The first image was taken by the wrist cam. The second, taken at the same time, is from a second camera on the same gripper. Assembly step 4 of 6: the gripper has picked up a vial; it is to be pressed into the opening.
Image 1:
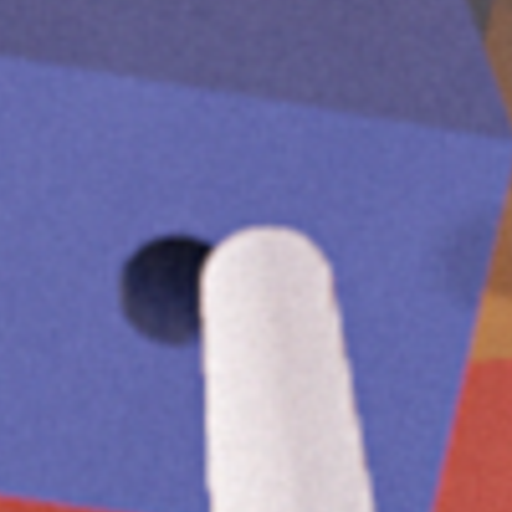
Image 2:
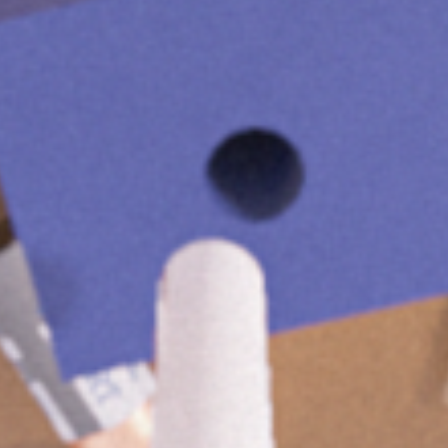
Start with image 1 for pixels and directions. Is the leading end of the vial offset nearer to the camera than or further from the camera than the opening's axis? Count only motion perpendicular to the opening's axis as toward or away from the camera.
nearer
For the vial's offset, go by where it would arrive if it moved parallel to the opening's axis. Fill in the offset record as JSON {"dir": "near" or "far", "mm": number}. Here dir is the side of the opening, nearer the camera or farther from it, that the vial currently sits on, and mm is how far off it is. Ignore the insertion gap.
{"dir": "near", "mm": 5.7}
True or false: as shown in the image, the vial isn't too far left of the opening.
True
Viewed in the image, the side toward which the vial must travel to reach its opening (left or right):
Left
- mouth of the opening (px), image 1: (178, 291)
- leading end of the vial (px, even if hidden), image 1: (267, 283)
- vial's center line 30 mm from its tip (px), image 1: (284, 436)
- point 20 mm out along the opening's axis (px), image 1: (172, 381)
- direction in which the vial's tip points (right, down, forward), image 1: [-0.05, -0.41, 0.91]
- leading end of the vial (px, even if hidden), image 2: (211, 285)
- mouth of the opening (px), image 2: (254, 175)
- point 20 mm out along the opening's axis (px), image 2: (263, 237)
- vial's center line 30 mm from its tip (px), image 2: (209, 408)
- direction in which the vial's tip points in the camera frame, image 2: [0.04, -0.43, 0.90]
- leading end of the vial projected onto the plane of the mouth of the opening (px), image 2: (208, 246)
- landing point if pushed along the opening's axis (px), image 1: (265, 233)
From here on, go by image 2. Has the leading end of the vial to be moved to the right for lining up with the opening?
yes
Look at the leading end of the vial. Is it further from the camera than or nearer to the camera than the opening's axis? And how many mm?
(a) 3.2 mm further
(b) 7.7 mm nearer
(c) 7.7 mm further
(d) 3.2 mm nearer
c
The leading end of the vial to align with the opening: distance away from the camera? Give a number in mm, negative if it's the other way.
-7.7
